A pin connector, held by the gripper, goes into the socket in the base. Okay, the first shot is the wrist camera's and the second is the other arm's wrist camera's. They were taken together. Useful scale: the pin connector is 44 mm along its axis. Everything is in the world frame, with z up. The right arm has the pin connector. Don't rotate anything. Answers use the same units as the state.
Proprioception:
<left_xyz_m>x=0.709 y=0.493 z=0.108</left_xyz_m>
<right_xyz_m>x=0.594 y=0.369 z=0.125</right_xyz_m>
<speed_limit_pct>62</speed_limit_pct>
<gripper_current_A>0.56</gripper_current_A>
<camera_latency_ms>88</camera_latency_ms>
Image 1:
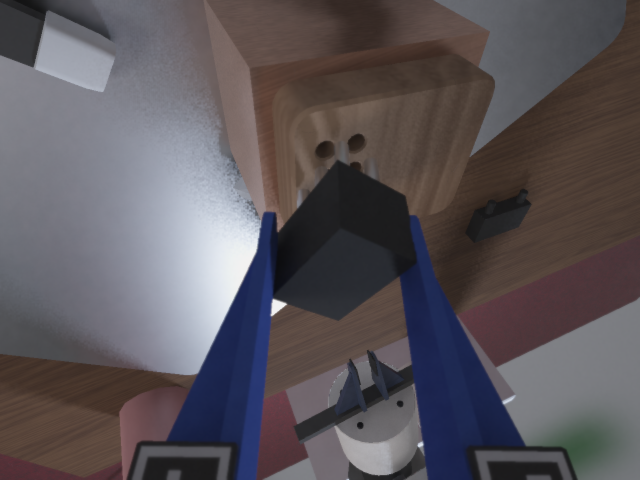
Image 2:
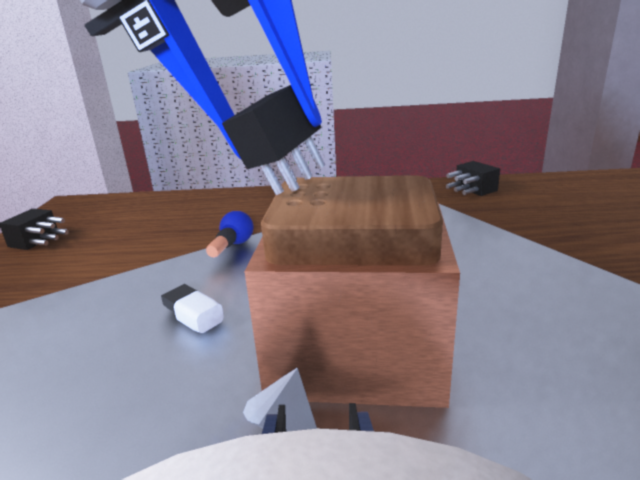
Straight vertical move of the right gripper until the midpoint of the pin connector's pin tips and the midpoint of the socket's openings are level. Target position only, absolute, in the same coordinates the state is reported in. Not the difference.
x=0.594 y=0.369 z=0.118
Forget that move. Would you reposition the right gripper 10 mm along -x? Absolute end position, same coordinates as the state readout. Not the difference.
x=0.584 y=0.369 z=0.125
